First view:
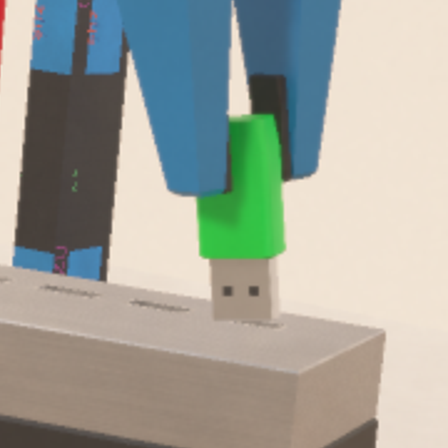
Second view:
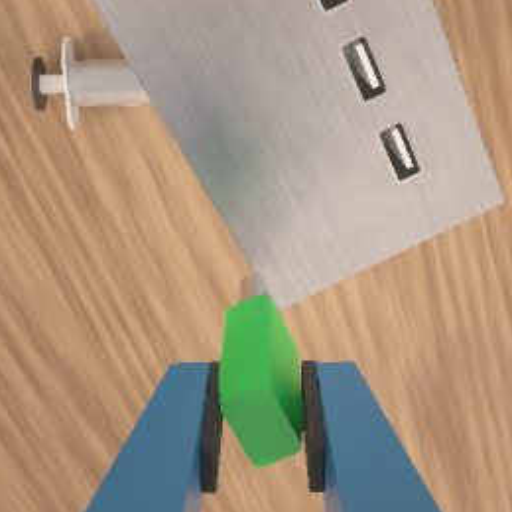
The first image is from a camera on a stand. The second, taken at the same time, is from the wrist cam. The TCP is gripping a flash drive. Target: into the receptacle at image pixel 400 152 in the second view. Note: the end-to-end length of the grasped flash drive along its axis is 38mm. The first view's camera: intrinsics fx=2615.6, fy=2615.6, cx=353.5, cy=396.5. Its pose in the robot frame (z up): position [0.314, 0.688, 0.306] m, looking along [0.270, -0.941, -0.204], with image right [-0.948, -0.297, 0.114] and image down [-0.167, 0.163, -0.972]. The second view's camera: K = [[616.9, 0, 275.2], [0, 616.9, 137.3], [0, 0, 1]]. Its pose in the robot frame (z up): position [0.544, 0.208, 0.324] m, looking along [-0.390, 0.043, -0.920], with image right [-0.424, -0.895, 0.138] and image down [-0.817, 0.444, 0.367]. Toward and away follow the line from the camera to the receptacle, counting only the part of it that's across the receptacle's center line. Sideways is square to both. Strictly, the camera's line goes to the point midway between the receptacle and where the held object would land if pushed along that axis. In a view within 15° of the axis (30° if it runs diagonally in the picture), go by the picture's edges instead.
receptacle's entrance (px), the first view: (251, 322)
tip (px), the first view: (246, 318)
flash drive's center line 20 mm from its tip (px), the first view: (240, 212)
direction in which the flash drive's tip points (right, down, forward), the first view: [0.05, 0.98, 0.21]
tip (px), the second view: (262, 298)
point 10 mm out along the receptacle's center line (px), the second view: (416, 172)
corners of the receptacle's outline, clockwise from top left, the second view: (378, 133), (400, 122), (421, 171), (399, 181)
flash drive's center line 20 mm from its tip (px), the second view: (261, 356)
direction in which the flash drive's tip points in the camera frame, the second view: [-0.02, -0.26, 0.97]
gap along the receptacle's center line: 8 mm
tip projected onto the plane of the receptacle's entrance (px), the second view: (257, 275)
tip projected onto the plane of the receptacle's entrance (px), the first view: (242, 361)
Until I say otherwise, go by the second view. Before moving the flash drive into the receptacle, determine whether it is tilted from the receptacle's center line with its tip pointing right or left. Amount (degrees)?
4° right
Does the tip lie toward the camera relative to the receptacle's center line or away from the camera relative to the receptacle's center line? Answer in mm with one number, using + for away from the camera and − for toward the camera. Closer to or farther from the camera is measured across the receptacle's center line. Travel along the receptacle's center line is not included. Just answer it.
+14
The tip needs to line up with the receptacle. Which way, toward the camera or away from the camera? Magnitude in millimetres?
14 mm toward
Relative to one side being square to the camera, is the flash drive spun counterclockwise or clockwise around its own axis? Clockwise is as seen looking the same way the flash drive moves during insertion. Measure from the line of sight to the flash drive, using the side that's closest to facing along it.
counterclockwise
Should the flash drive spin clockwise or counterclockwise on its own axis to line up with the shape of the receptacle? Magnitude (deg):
1° counterclockwise
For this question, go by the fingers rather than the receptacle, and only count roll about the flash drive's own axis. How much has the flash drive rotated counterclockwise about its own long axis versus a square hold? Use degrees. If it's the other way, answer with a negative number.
+26
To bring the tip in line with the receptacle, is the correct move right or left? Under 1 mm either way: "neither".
right
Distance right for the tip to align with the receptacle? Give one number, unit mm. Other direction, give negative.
+39
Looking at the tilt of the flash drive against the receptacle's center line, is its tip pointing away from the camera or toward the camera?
away
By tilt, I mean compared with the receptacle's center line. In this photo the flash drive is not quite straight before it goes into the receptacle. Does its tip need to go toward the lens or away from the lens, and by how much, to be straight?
Toward the lens, 9°
